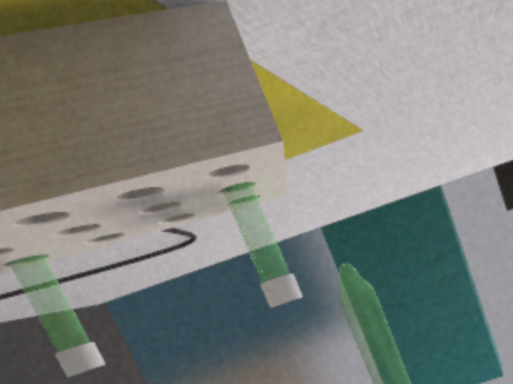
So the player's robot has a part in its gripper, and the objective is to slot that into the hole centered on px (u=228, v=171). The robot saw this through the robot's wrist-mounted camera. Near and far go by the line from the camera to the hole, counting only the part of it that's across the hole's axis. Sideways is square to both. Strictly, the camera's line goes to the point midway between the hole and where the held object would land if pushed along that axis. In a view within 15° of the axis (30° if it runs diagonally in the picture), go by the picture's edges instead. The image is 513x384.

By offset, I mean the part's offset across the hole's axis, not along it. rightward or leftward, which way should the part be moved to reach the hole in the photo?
leftward
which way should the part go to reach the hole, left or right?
left
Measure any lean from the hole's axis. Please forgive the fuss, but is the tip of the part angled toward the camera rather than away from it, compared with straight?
Yes
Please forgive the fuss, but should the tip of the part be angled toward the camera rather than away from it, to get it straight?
No
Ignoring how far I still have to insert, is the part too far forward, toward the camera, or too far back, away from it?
It's too far forward.
